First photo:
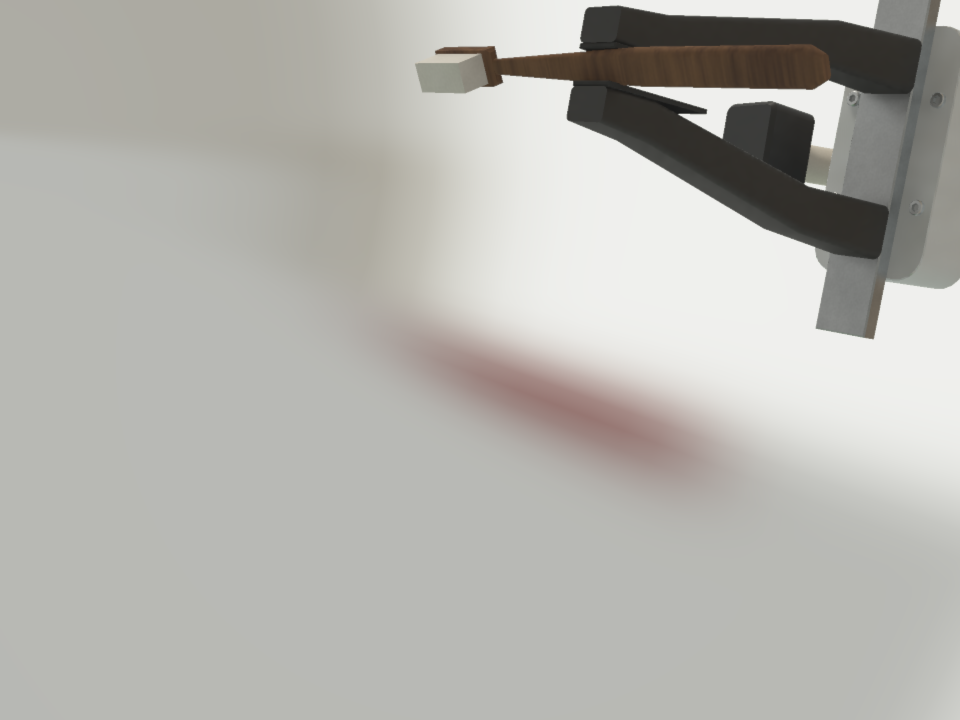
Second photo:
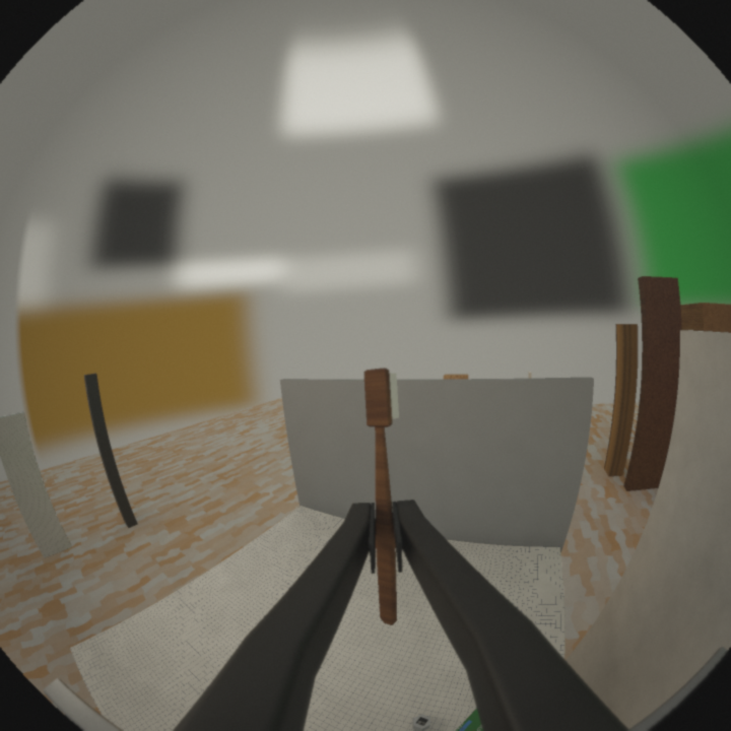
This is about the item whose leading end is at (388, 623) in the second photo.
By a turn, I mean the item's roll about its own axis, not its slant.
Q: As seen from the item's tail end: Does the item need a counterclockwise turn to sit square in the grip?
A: yes
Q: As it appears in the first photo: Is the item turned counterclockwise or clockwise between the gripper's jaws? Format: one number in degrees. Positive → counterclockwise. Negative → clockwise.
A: 29.9
